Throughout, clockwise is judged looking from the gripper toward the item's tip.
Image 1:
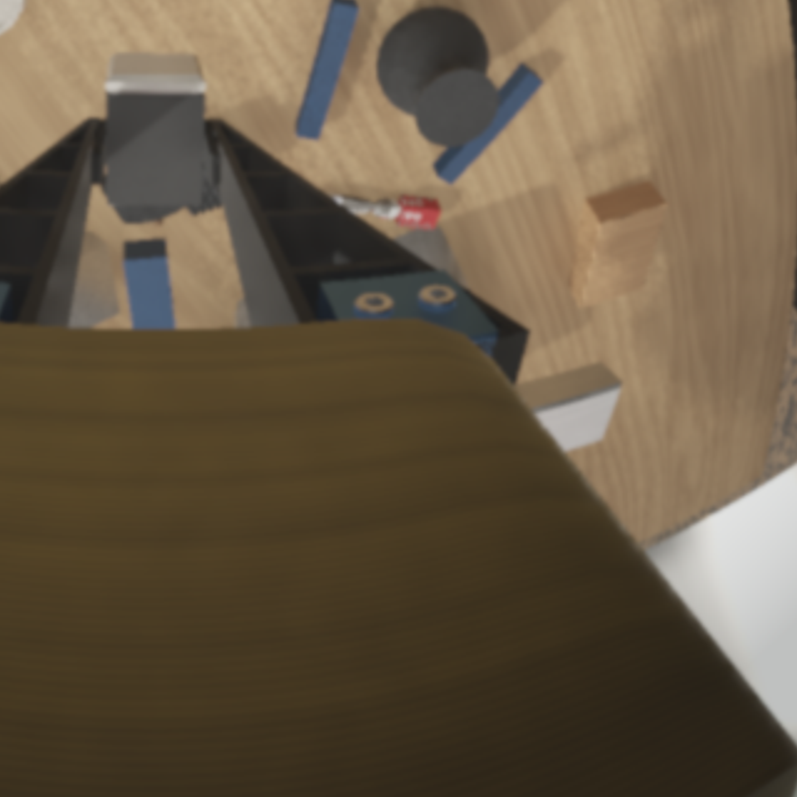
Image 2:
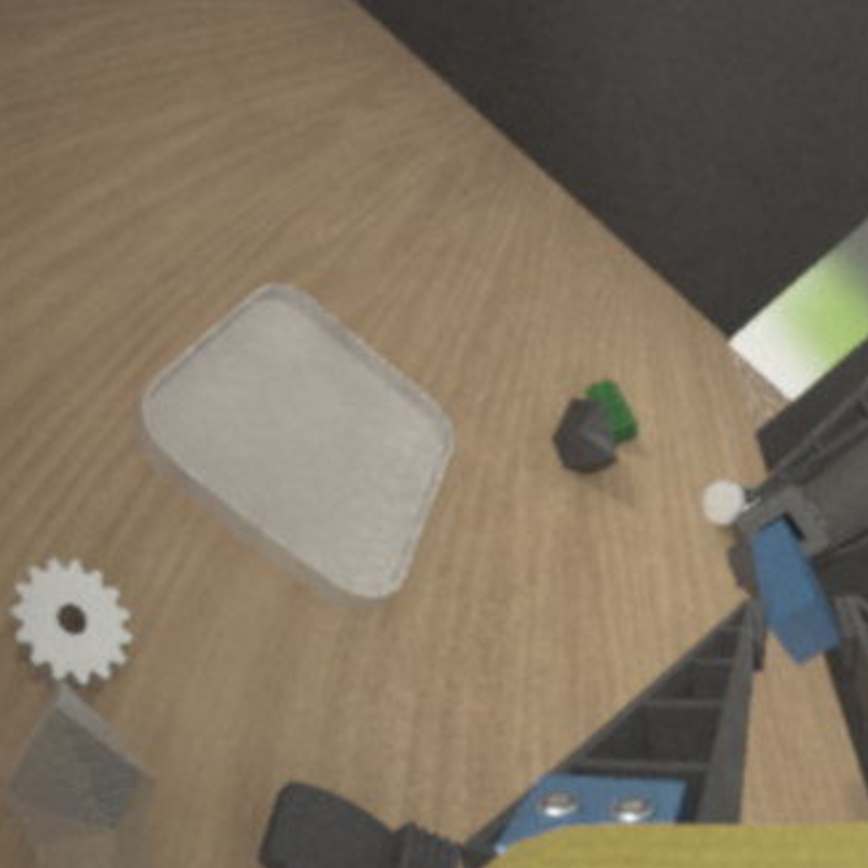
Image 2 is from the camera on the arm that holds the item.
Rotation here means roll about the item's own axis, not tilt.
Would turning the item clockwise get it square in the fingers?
yes
